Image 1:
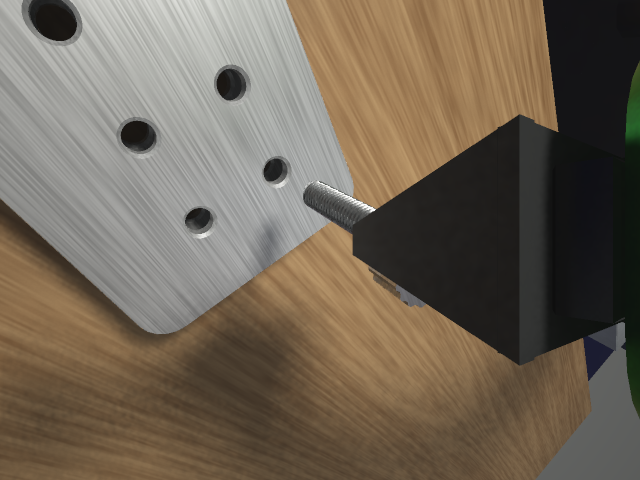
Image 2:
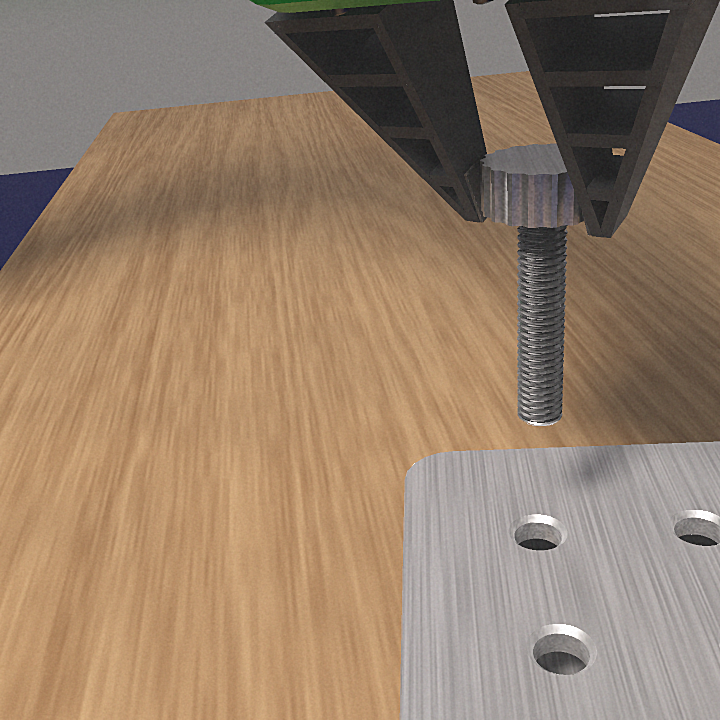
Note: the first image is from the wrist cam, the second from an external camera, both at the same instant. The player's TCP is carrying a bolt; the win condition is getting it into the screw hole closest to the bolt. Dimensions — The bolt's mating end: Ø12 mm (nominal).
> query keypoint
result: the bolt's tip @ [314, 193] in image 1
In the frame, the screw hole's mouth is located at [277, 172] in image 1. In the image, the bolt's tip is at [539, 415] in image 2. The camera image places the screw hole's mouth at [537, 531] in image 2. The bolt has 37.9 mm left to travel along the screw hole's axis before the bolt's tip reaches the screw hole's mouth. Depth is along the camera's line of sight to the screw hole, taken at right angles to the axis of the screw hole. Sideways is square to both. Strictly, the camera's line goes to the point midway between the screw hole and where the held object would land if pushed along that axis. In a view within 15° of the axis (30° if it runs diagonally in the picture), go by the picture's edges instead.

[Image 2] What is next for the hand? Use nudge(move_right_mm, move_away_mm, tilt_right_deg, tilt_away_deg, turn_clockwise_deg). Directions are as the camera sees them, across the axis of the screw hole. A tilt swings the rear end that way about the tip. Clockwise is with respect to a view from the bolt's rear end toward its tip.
nudge(-0.1, 0.0, 0, 0, 0)

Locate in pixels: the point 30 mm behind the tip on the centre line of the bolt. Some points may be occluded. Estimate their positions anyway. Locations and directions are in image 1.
[355, 217]

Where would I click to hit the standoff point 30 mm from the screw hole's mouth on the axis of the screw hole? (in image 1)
[305, 188]

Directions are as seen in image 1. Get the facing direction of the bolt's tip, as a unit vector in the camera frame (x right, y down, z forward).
[-0.50, -0.37, 0.78]

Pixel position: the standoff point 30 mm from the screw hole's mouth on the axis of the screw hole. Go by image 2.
[538, 441]

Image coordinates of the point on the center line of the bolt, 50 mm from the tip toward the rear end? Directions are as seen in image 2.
[542, 234]

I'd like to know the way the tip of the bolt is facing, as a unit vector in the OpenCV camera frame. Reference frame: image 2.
[0.08, 0.90, 0.44]

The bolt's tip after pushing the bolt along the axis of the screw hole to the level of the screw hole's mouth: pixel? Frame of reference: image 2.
[538, 531]

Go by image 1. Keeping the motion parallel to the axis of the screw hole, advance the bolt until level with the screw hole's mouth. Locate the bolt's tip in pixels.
[276, 172]

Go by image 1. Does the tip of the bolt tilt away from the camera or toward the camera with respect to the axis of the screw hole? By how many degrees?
0°
